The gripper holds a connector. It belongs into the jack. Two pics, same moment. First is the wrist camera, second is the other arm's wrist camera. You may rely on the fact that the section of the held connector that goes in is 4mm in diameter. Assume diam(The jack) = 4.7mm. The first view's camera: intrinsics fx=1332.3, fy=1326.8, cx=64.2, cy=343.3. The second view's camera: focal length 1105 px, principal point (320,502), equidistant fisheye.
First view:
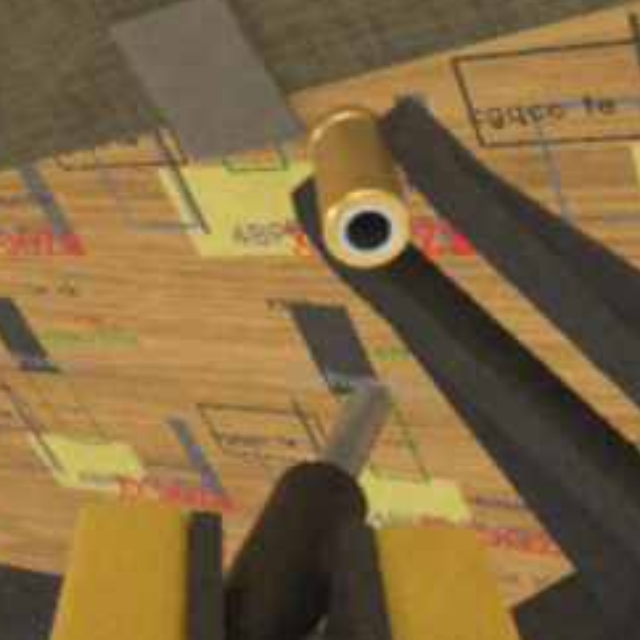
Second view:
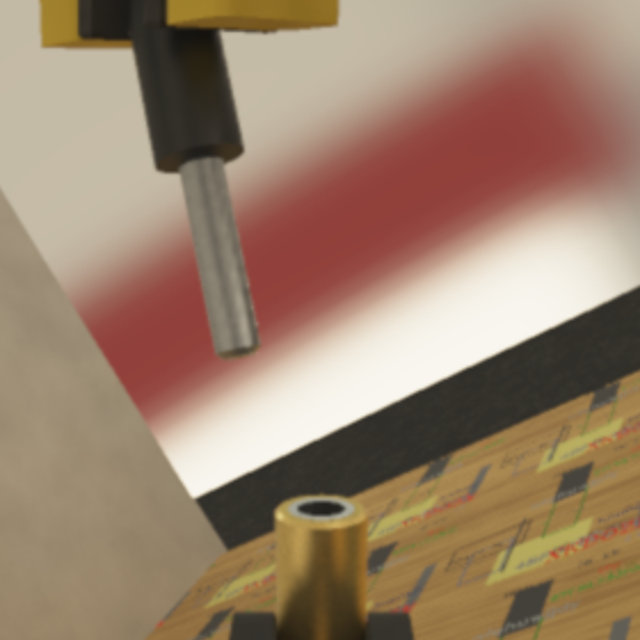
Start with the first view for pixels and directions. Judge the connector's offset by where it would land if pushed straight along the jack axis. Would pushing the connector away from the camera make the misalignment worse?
Yes

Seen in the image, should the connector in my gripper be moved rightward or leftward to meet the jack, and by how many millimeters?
Rightward, 2.7 mm

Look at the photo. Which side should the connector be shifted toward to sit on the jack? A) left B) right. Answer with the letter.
B

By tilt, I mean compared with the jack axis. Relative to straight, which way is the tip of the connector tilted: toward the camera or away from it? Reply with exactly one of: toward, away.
away

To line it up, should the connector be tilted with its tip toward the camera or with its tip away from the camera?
Tilt it 8° with its tip toward the camera.

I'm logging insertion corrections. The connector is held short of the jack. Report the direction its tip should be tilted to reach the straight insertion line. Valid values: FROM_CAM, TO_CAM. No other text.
TO_CAM

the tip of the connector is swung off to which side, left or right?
right
